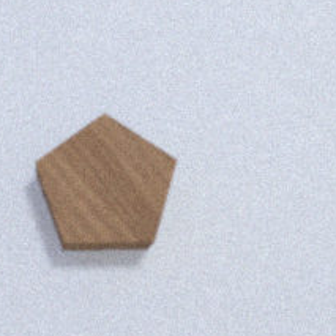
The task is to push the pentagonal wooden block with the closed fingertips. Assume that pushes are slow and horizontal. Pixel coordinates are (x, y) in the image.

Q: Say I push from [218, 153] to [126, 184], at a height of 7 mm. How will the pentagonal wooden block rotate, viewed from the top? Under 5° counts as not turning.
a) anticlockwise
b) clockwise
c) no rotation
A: c
